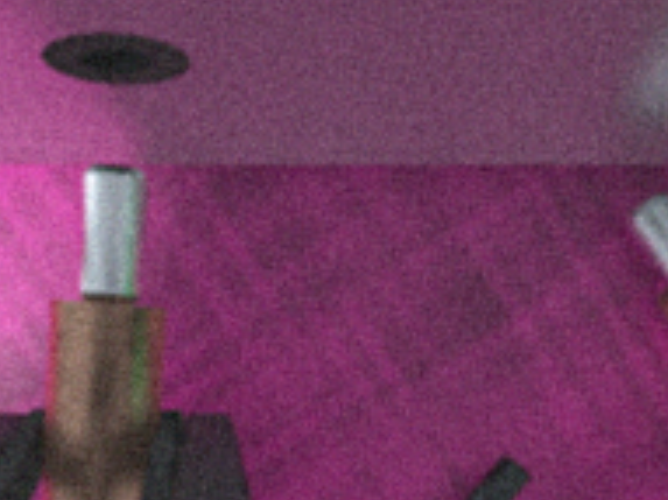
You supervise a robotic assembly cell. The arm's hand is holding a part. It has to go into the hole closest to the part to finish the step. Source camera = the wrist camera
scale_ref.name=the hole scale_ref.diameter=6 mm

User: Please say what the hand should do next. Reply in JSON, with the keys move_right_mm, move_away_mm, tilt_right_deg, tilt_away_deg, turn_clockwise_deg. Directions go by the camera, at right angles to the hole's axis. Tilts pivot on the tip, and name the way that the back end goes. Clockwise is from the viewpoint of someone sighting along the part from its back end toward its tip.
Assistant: {"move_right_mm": 0.1, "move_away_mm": -0.1, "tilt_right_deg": 4, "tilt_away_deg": -3, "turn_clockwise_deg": 0}

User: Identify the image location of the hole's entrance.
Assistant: (116, 60)

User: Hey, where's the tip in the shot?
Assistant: (116, 168)

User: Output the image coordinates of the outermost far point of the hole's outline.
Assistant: (116, 73)

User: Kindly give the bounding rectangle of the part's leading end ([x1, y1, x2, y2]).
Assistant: [92, 163, 139, 173]

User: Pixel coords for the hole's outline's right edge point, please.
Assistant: (153, 62)

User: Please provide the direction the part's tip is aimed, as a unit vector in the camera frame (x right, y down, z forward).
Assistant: [0.08, -0.99, -0.15]

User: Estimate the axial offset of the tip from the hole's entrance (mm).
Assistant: 8.5 mm

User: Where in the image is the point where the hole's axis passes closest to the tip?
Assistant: (118, 168)

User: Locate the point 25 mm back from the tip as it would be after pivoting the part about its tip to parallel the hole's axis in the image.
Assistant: (121, 470)

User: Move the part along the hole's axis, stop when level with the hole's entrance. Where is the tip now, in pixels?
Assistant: (114, 61)
